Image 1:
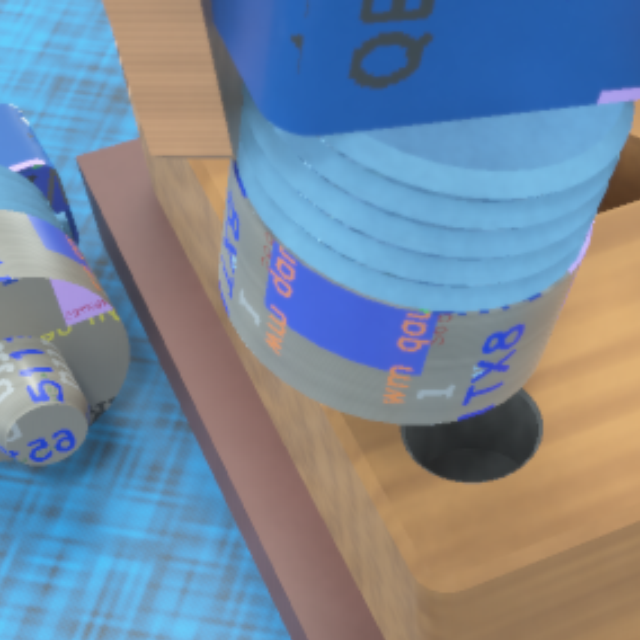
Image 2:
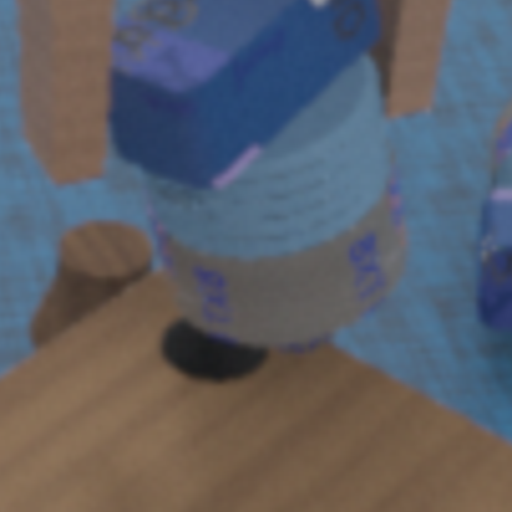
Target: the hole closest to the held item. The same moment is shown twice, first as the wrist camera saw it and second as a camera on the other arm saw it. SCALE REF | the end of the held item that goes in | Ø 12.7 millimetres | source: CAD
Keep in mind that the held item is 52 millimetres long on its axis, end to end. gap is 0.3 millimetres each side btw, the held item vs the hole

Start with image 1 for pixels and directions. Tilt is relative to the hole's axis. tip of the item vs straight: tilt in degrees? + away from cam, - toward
+2°

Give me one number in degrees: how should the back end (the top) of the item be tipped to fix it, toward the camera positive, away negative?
-2°

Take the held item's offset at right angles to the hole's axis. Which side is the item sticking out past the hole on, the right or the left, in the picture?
left

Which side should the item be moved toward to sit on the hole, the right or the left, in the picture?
right

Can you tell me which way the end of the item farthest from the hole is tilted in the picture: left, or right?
Right

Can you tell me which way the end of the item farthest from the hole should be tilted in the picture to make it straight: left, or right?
Left

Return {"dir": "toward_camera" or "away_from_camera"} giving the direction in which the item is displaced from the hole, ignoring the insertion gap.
{"dir": "away_from_camera"}

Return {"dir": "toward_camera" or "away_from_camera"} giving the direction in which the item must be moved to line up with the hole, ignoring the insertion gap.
{"dir": "toward_camera"}
